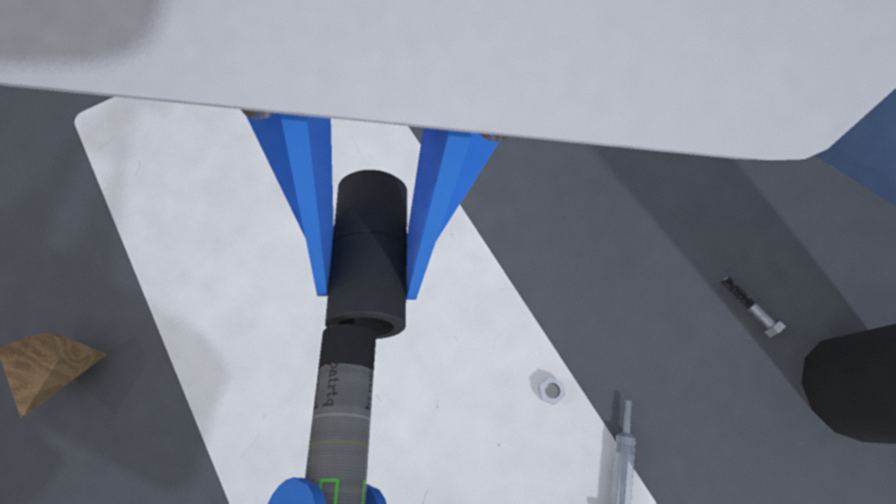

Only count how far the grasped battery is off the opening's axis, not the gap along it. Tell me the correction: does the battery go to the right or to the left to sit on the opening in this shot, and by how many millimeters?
To the right, 4.2 millimeters
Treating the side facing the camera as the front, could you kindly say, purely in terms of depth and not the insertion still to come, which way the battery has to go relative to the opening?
Toward the back
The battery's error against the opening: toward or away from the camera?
Toward
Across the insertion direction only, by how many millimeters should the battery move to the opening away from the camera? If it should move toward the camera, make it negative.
+2.3 mm
